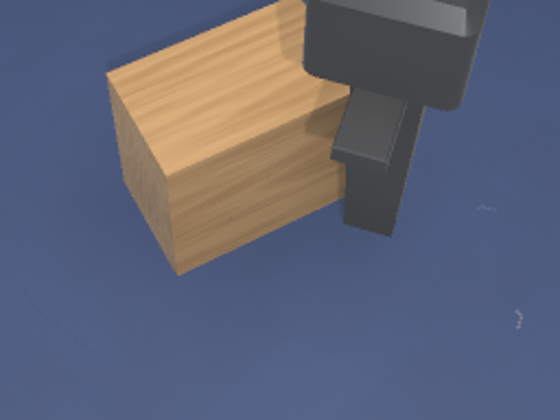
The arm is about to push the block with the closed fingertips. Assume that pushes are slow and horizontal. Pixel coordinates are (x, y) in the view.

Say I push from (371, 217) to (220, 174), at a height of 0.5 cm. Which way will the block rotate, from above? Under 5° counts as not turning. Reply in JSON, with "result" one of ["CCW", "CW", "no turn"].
{"result": "CCW"}
